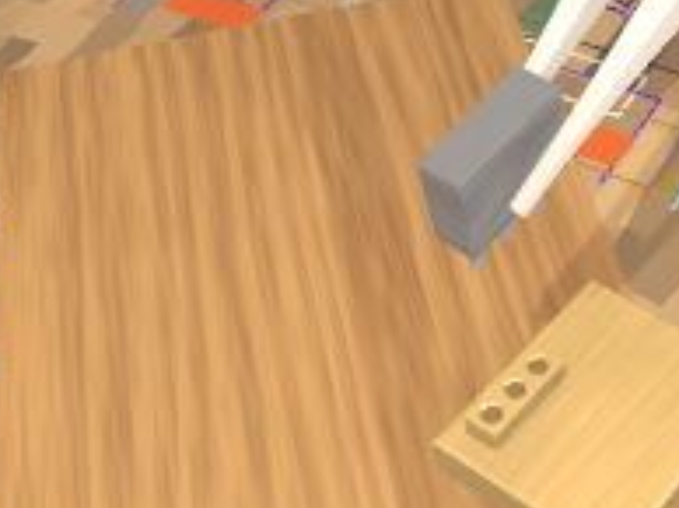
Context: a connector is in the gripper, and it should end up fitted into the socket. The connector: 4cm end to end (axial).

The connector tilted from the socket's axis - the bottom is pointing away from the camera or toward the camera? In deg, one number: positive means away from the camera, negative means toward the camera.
6
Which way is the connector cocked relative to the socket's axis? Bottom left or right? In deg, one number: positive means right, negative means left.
4
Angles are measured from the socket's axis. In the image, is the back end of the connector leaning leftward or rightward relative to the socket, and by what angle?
Leftward, 4°
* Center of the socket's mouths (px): (515,388)
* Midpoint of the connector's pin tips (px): (507,233)
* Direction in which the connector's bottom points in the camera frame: [0.11, 0.43, 0.90]
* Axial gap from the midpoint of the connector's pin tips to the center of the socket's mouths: 69.4 mm
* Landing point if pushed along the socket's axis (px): (515,388)
